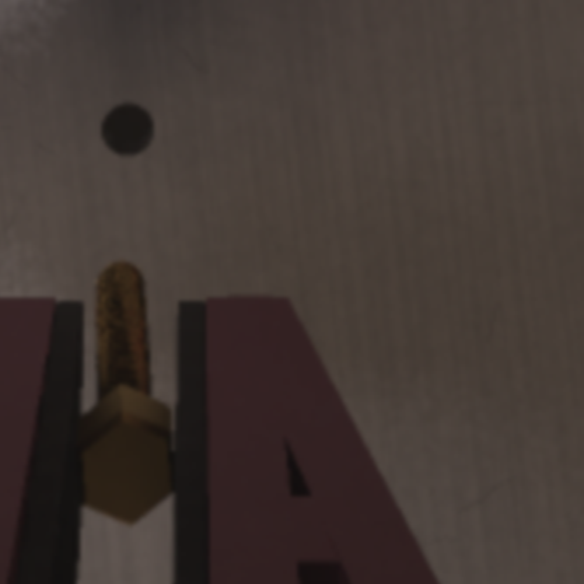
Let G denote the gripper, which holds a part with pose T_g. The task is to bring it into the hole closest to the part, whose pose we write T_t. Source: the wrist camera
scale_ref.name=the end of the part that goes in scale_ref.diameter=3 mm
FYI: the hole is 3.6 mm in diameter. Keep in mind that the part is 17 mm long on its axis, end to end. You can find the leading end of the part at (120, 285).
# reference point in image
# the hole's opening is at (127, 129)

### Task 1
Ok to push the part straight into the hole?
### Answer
Not yet. Swing the part's rear end 3° left and 5° farther from the camera, pivoting on its tip. Shift the part 3 mm closer to the camera. Then guide it straight in.
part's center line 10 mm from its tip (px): (123, 386)
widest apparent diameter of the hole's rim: 53 px
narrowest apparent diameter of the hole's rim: 52 px
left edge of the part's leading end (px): (95, 284)
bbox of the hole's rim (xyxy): [101, 103, 154, 156]
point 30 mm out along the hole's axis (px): (99, 457)
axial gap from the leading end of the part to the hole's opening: 12 mm
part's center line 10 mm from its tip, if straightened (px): (110, 403)
